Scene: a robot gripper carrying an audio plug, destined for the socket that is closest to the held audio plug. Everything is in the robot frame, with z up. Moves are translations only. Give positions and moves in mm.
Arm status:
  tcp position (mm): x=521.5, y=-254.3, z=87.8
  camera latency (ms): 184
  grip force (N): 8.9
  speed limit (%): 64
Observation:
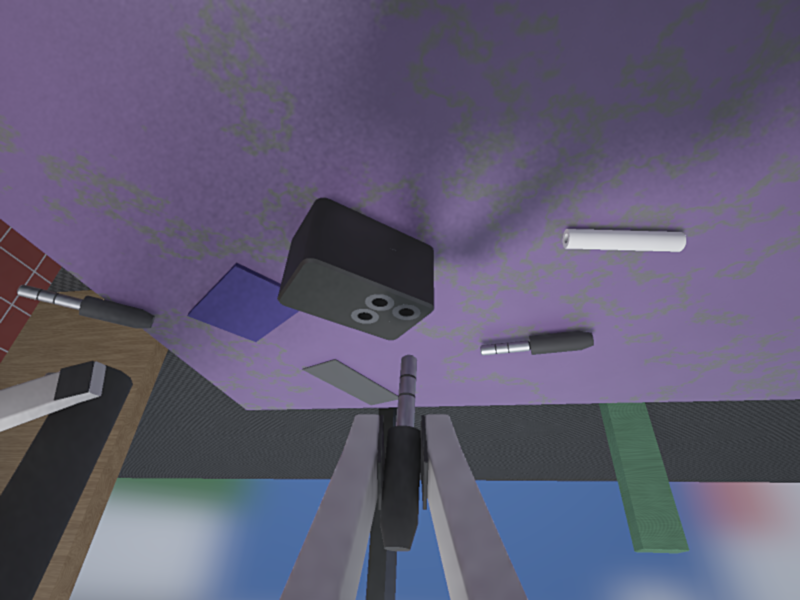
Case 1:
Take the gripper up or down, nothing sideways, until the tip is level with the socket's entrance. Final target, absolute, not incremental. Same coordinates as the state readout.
x=521.5, y=-254.3, z=65.2
